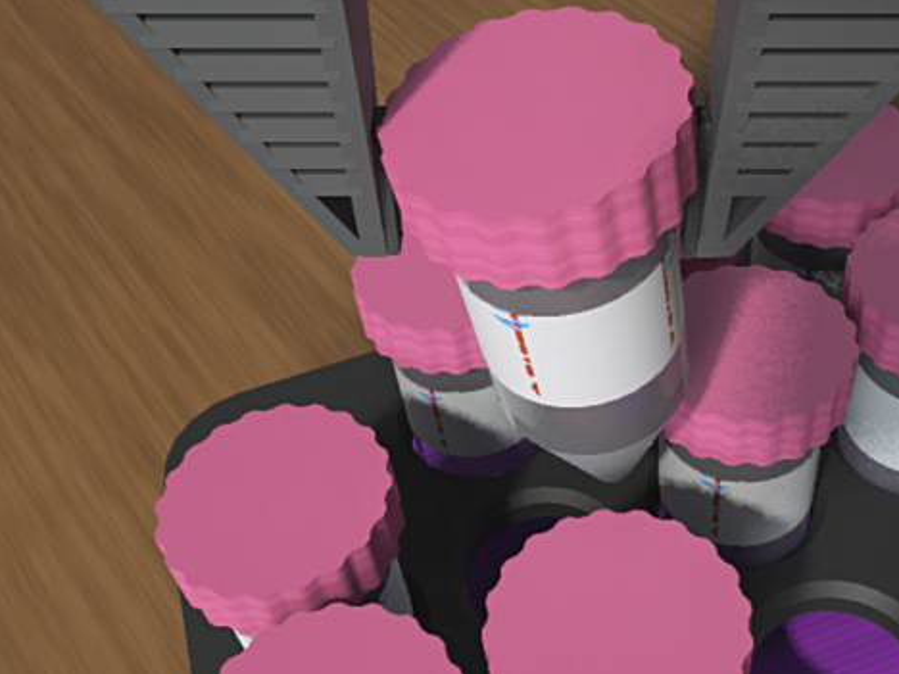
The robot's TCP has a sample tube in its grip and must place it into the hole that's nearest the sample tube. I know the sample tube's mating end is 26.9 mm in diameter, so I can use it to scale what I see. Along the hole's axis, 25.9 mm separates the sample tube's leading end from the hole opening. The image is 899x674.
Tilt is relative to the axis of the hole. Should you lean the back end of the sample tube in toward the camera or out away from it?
away
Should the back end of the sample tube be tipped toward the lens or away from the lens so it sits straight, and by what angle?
Away from the lens, 5.5°
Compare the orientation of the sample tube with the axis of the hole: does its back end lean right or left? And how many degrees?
5.2° left
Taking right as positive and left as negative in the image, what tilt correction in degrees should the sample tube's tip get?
-5.2°
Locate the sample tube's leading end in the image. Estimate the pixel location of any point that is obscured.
(612, 463)
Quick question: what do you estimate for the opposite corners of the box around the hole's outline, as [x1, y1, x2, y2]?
[462, 496, 623, 635]
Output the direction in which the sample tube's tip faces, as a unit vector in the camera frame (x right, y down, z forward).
[0.17, 0.60, 0.78]
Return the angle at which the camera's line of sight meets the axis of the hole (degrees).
32.9
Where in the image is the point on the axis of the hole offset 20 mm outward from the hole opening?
(531, 494)
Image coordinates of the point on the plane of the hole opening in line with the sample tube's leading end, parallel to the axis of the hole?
(617, 554)
